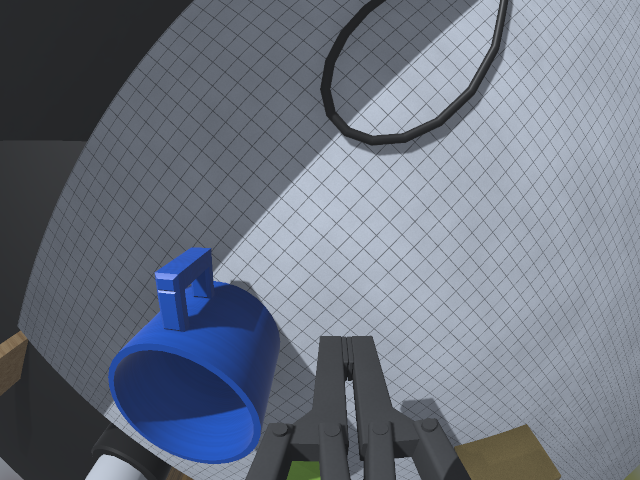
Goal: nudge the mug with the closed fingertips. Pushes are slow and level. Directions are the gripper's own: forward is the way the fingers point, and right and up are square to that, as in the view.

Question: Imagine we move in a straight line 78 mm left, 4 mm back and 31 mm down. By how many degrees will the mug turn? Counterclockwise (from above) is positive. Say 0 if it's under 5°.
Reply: 0
